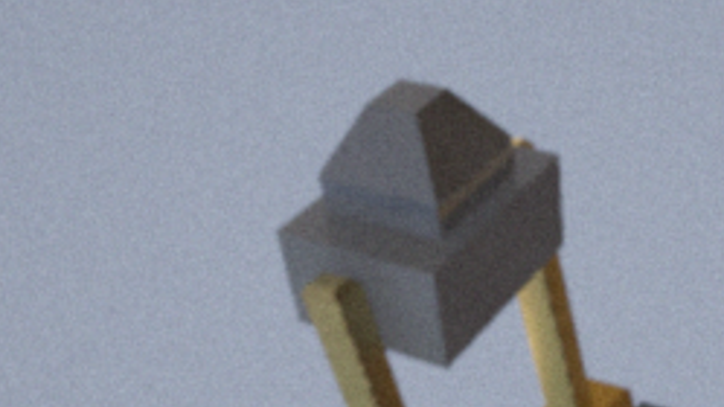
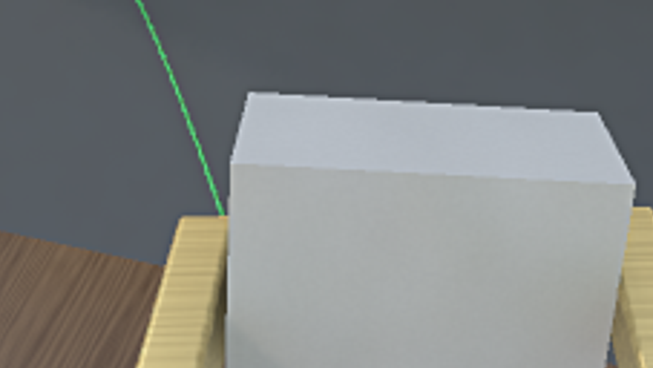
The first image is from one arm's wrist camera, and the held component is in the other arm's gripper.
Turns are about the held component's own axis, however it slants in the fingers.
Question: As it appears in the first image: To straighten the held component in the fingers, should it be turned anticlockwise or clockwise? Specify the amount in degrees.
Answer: Clockwise, 6 degrees
